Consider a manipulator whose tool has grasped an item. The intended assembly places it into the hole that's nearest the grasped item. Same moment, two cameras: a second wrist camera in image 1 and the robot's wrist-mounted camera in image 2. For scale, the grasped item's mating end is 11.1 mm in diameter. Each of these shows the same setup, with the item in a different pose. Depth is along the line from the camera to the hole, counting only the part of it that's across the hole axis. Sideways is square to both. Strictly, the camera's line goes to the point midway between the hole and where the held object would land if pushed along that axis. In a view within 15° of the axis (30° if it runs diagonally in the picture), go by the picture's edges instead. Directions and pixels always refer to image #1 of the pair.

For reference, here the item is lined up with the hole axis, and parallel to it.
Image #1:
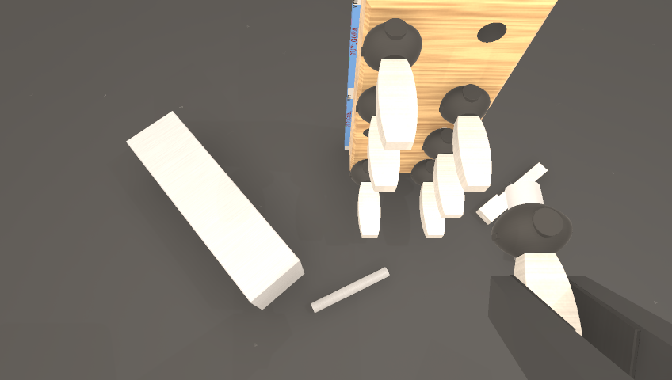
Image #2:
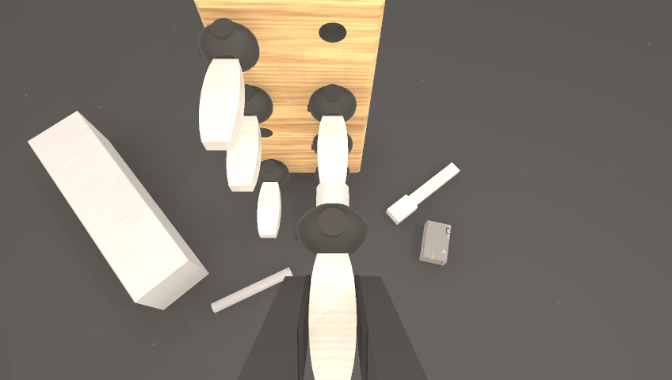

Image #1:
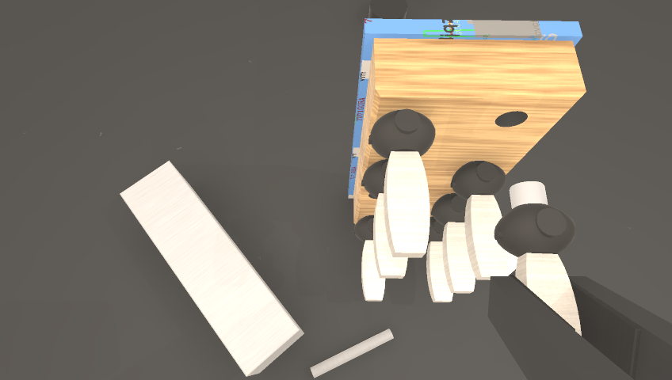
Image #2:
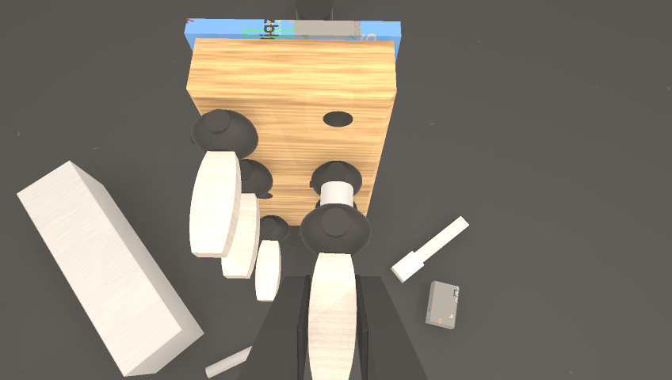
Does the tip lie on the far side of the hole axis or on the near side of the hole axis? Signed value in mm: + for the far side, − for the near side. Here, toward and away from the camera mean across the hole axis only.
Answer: -2
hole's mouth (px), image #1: (511, 119)
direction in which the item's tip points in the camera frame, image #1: [0.04, -0.92, 0.39]

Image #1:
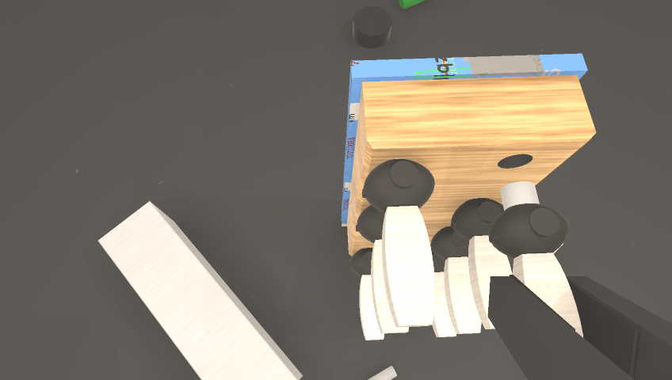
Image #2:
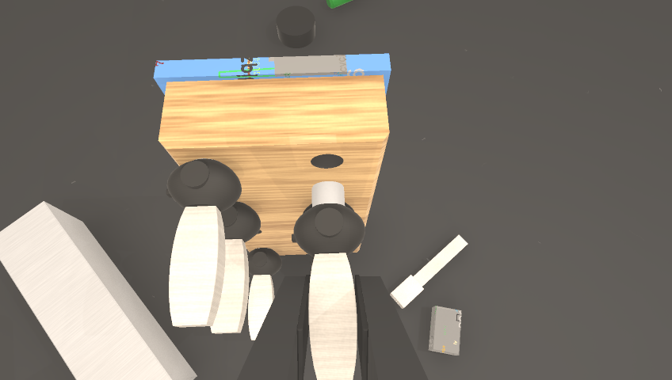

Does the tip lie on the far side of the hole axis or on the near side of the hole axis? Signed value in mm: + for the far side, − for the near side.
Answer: 2

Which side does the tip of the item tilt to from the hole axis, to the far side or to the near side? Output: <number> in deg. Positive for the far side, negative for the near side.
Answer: 0
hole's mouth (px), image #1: (514, 161)
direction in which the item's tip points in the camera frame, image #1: [-0.04, -0.92, 0.39]

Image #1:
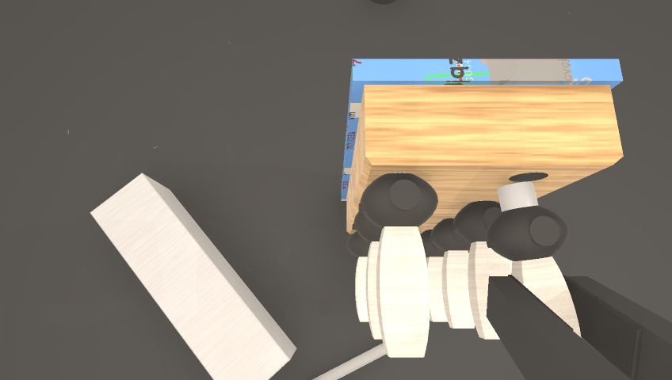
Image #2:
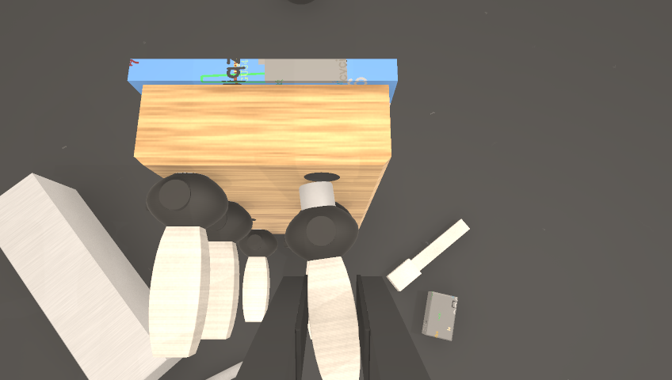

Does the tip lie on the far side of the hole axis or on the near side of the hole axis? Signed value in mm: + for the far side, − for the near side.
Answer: 4

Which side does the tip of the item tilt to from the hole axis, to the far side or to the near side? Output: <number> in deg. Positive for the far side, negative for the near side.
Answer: -6
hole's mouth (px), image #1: (528, 177)
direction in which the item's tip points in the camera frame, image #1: [-0.14, -0.97, 0.20]
